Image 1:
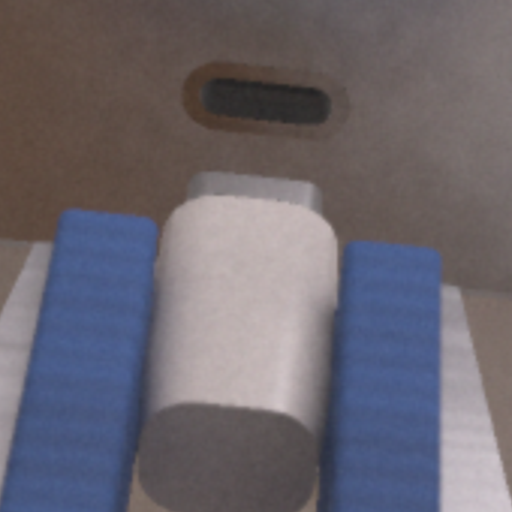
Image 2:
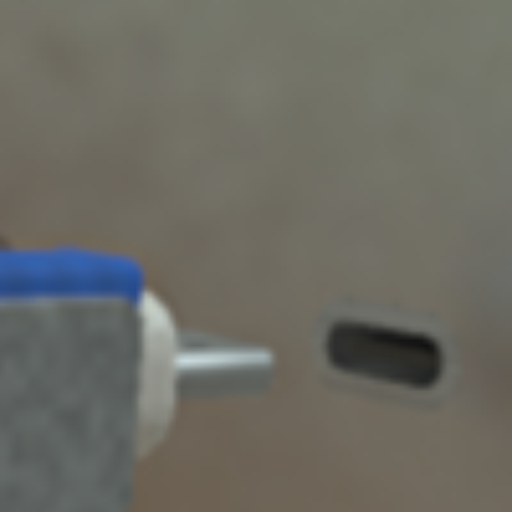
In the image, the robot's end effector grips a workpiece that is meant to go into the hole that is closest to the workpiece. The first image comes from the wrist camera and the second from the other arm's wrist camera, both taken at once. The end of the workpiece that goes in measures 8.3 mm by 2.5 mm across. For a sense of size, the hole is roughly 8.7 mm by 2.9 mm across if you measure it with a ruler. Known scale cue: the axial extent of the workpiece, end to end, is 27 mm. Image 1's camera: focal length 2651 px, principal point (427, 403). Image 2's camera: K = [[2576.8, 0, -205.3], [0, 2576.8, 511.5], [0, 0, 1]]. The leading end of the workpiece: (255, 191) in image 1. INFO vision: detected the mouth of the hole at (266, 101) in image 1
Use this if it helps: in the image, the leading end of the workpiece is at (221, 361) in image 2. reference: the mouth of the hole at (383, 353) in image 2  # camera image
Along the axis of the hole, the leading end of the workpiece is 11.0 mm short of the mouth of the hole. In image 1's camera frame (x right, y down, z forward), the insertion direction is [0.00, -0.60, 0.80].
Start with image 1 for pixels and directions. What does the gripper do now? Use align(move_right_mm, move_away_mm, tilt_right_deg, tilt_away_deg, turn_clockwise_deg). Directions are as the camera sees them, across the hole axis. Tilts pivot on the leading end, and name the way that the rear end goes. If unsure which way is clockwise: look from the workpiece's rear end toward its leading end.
align(0.1, 0.0, 0, 0, 0)
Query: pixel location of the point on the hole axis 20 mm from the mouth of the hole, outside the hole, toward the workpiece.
(248, 273)
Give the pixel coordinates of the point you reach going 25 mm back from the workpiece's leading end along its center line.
(230, 437)
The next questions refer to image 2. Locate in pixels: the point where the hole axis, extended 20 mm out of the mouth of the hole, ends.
(79, 369)
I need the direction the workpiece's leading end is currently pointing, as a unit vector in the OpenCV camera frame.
[0.85, -0.07, 0.52]
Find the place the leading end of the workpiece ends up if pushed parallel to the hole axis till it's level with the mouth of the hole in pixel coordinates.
(383, 353)
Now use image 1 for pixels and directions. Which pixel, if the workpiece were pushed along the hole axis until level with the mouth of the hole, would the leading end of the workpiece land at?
(265, 101)
